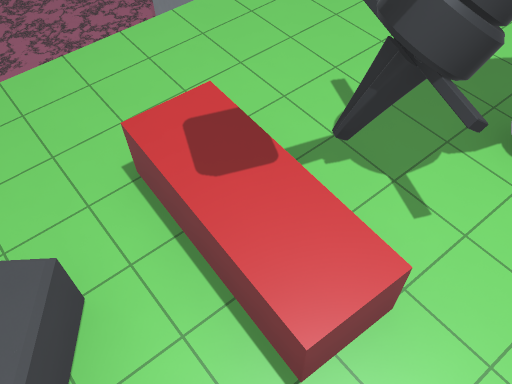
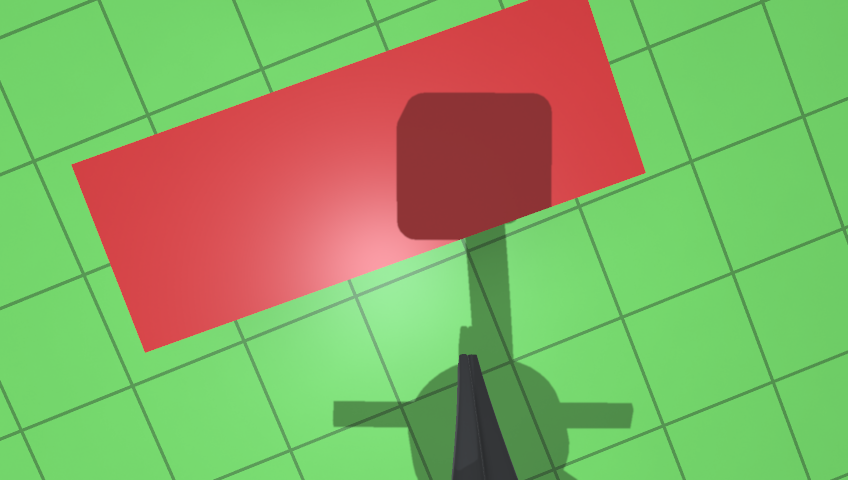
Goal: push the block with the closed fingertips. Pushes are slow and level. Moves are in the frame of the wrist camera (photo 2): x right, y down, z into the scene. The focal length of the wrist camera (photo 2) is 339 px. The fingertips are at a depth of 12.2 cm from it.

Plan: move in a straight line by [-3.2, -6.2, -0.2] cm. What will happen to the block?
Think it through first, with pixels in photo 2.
The push goes from [466, 361] to [377, 188].
In photo 2, it goes mostly up.
The center of mass is at [371, 179].
The push's line passes through the center of mass.
Pushing up, through the center of mass, slides it with almost no turn.
Answer: It slides along with almost no turn.
